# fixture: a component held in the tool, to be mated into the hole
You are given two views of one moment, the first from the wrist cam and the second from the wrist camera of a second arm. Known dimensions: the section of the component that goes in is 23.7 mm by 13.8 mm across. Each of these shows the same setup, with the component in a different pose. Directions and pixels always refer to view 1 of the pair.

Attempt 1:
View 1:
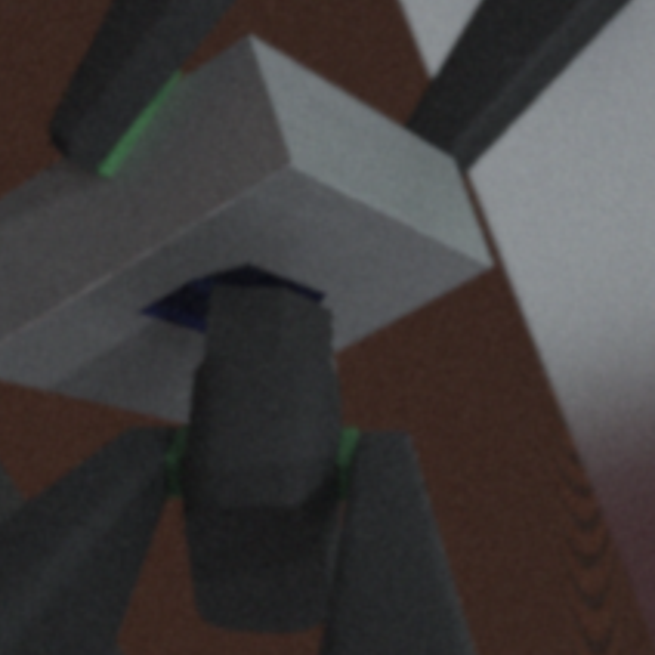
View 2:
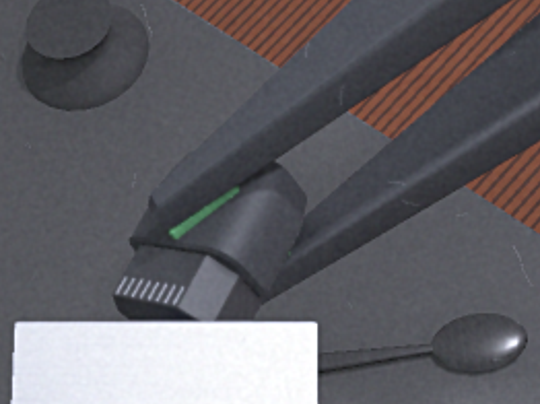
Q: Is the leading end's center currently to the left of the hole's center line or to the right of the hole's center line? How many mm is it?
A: 2.0 mm right

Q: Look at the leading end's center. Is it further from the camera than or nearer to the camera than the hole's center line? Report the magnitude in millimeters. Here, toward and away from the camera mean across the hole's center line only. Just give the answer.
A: 3.1 mm further

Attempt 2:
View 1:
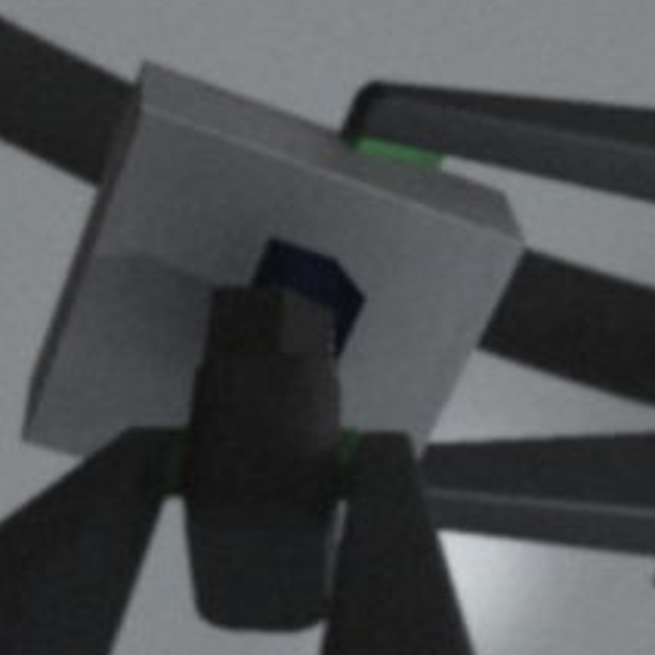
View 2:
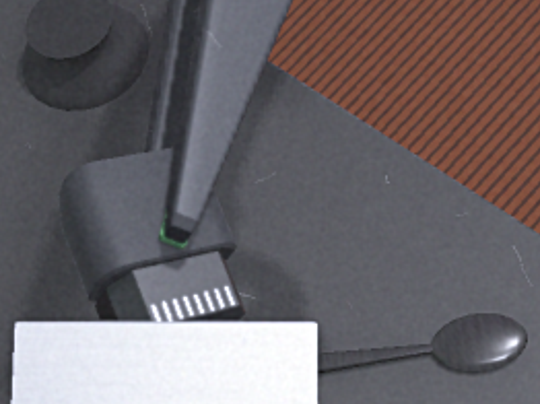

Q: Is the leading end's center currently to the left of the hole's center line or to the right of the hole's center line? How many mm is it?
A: 1.7 mm left

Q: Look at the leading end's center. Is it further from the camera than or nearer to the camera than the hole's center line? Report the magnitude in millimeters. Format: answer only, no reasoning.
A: 0.6 mm nearer

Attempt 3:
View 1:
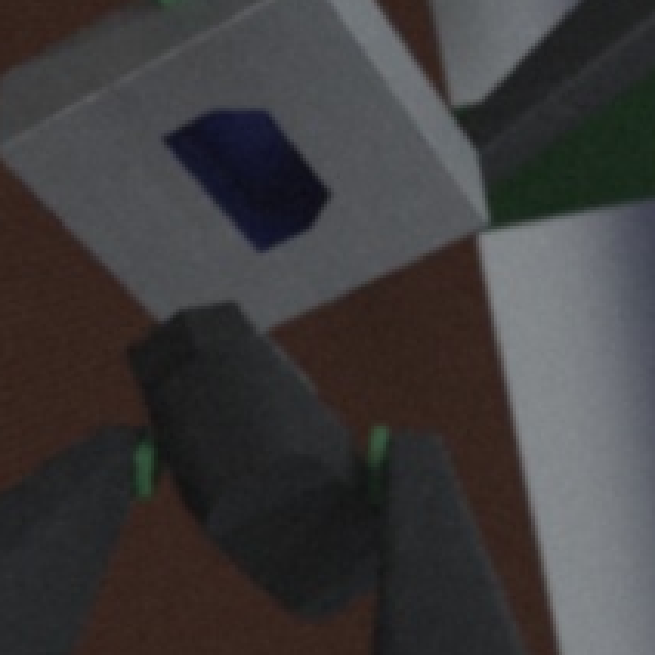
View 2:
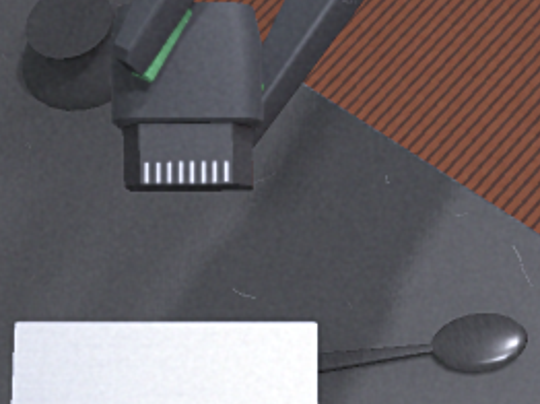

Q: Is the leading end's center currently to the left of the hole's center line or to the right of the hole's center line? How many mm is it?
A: 4.5 mm left

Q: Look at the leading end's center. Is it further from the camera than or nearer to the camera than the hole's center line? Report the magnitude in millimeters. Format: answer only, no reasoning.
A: 3.1 mm further

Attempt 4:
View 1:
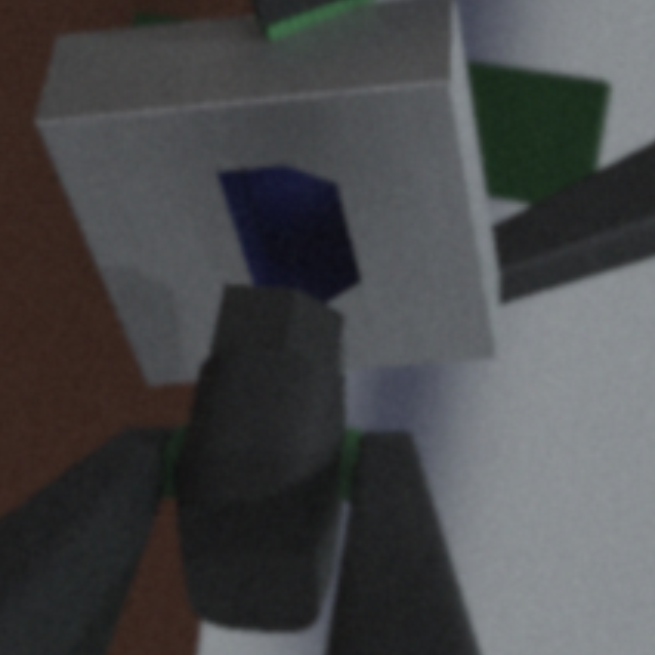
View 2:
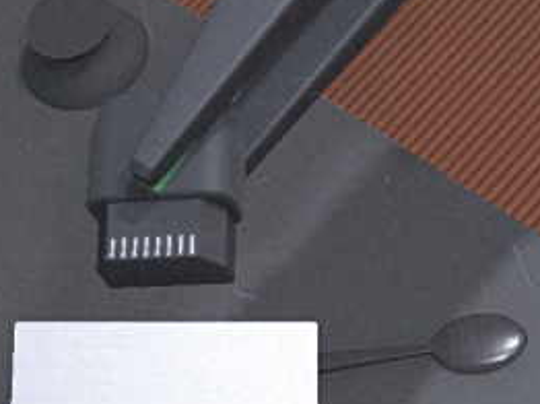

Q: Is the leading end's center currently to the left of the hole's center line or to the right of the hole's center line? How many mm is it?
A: 0.9 mm right

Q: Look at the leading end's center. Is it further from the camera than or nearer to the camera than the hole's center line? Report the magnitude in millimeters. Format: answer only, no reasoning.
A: 4.5 mm further

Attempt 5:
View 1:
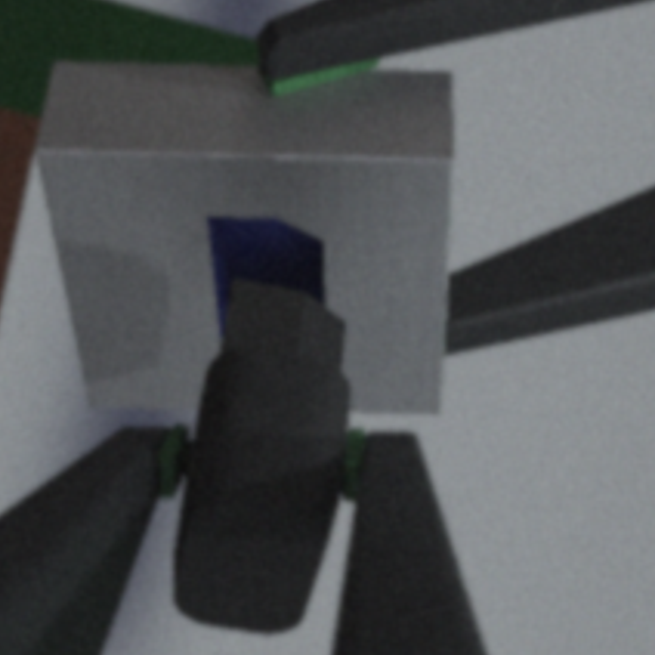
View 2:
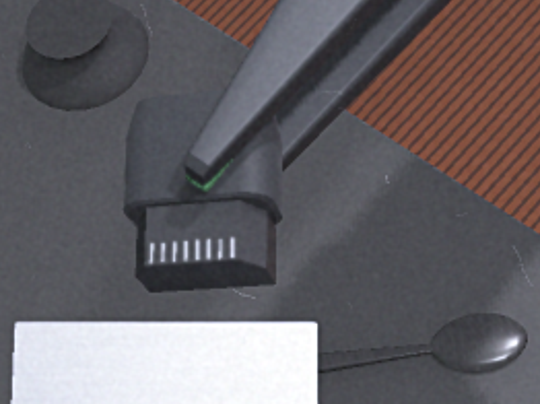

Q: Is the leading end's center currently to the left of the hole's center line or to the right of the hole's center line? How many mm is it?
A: 1.6 mm right

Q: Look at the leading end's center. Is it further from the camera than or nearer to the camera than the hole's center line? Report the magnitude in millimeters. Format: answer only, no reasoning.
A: 2.9 mm nearer

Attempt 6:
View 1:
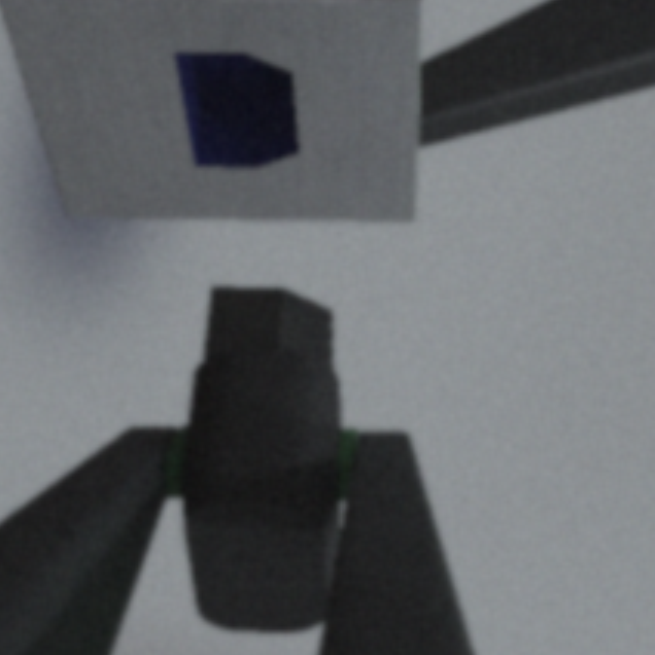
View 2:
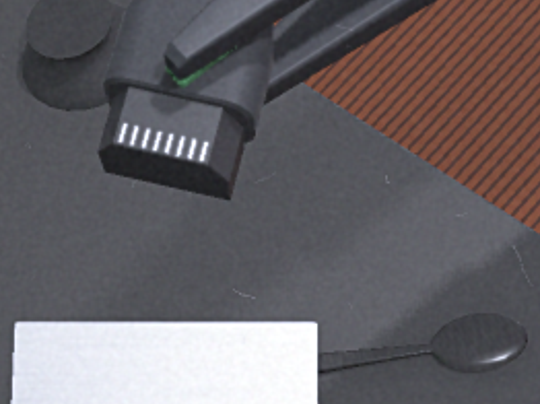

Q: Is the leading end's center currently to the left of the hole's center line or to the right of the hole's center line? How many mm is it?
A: 5.9 mm right

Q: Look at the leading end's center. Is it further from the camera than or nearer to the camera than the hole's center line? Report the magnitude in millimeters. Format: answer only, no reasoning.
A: 3.5 mm further
